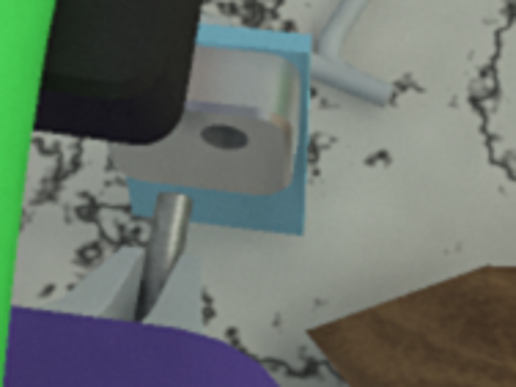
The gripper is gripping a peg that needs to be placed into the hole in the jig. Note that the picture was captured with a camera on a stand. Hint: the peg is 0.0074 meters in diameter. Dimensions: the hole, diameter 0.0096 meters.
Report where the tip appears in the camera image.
[175, 196]
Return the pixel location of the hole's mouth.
[224, 137]
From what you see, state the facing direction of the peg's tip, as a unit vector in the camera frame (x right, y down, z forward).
[0.19, -0.95, 0.24]
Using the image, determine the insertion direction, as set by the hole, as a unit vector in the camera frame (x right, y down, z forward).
[0.18, -0.86, 0.48]
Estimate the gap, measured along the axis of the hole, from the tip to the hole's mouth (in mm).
9.5
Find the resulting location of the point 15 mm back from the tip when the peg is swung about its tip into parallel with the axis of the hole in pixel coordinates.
[162, 263]
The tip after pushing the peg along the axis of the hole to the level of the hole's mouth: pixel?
[183, 154]
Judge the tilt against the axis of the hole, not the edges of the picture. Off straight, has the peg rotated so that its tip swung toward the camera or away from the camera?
Toward the camera
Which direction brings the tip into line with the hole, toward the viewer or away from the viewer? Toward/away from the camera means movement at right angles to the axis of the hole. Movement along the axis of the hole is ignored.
toward
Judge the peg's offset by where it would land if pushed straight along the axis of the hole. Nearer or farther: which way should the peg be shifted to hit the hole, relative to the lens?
Nearer
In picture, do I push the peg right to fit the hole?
Yes
